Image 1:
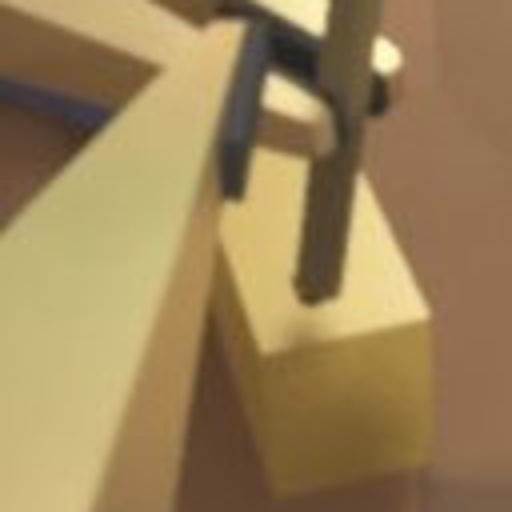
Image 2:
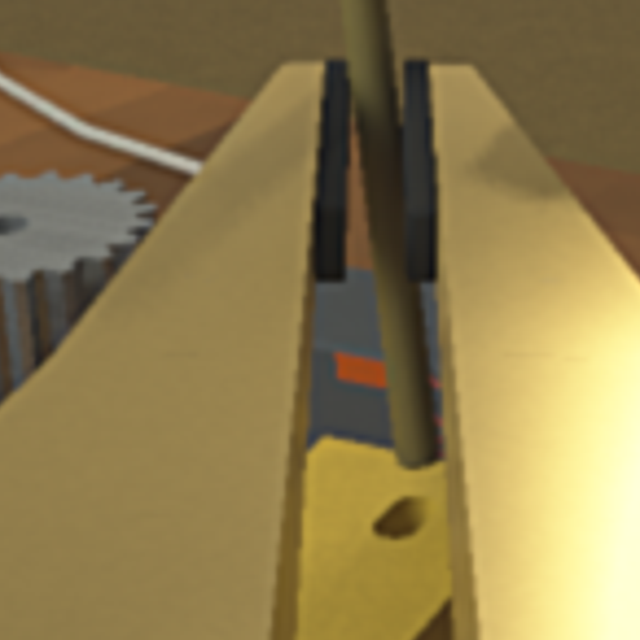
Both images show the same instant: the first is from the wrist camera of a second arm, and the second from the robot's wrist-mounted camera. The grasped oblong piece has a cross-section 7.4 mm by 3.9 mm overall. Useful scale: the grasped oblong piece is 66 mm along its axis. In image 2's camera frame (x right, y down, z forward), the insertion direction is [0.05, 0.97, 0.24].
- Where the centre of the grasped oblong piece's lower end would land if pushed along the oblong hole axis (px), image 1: [319, 306]
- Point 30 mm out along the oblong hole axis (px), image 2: [387, 197]
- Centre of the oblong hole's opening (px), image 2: [405, 517]
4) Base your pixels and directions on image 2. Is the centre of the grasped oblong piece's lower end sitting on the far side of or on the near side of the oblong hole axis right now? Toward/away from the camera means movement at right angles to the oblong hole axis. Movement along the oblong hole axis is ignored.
Far side
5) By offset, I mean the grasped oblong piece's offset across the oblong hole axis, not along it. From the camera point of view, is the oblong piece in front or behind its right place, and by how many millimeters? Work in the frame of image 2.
Behind, 3.6 mm
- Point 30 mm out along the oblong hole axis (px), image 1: [298, 115]
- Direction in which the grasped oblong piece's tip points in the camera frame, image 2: [0.12, 0.99, 0.13]
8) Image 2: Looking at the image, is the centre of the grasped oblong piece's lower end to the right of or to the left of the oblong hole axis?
Right
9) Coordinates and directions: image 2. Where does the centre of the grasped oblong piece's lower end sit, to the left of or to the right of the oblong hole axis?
Right
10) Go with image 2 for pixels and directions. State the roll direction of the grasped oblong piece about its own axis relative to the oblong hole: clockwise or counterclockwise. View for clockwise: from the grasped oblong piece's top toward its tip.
Counterclockwise
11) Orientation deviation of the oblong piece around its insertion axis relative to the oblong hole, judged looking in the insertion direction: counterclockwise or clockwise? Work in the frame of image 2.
counterclockwise
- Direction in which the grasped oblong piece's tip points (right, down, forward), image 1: [-0.12, 0.83, 0.55]
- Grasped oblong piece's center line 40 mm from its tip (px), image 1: [348, 47]
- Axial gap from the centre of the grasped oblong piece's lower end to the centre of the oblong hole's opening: 0.0041 m
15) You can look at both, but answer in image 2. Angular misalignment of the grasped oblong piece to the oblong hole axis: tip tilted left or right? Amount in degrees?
Right, 4 degrees
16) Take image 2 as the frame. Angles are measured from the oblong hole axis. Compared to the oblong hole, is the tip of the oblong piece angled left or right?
Right.
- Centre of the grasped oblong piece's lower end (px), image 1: [318, 284]
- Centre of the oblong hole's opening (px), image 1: [308, 288]
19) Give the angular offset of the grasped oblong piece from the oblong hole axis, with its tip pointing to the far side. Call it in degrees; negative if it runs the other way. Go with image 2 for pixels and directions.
-7
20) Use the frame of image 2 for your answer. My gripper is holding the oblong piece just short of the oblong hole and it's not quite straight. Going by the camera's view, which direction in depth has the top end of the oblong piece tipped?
Away from the camera
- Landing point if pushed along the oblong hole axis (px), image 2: [420, 495]
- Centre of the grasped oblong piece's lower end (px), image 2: [418, 454]
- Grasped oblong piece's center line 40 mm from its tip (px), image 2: [365, 15]
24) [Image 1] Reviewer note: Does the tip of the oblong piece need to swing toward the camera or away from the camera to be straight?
The tip needs to swing 2° toward the camera.
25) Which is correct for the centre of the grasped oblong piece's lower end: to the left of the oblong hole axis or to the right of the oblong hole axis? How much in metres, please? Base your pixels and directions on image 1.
Right, 0.0013 m
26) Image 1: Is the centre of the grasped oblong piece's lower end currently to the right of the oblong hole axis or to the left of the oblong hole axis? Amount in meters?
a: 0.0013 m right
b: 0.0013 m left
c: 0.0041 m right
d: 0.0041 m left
a
